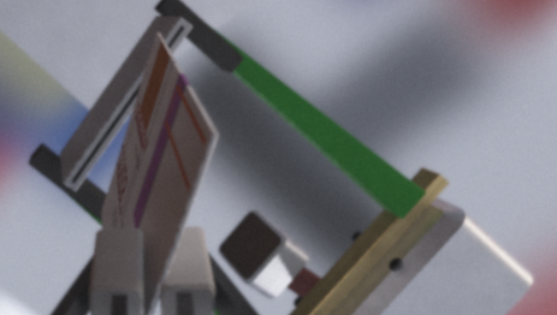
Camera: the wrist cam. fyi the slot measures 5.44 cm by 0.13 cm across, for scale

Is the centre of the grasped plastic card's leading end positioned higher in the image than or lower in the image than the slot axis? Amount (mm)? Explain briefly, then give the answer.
Tip at x=129, y=125, slot at x=127, y=105
Gap along the axis ≈ 3.8 mm
Pushed straight in, it lands at x=127, y=123
Its miss has a component of 17.4 px toward the bottom of the picture
Scale that way ≈ 3.47 px/mm
Offset = 17.4 / 3.47 = 5.0 mm
=> 5.0 mm lower
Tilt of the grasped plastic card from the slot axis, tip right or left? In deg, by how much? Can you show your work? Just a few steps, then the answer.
Tip at x=129, y=125
50 mm back along its center line: x=140, y=199
If it were straight, that would be at x=163, y=171
The difference has a component of 21.6 px left
At about 4.88 px/mm, that's 21.6 / 4.88 = 4.4 mm
Its tail end leans asin(4.4 / 50) = 5° that way, so its tip points right
=> 5° right
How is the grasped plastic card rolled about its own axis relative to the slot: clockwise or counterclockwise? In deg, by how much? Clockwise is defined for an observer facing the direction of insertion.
20° counterclockwise
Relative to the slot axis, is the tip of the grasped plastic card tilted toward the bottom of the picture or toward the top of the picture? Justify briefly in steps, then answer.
Tip at x=129, y=125
50 mm back along its center line: x=140, y=199
If it were straight, that would be at x=163, y=171
The difference has a component of 28.4 px toward the bottom of the picture
At about 4.75 px/mm, that's 28.4 / 4.75 = 6.0 mm
Its tail end leans asin(6.0 / 50) = 7° that way, so its tip points toward the top of the picture
=> up
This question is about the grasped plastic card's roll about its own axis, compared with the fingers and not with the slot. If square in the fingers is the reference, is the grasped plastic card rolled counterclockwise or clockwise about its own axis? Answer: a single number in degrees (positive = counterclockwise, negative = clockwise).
-19
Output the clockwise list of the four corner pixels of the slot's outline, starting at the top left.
x=179, y=28, x=182, y=30, x=76, y=181, x=72, y=178
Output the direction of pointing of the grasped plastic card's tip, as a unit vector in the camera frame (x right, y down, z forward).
[-0.06, -0.34, 0.94]
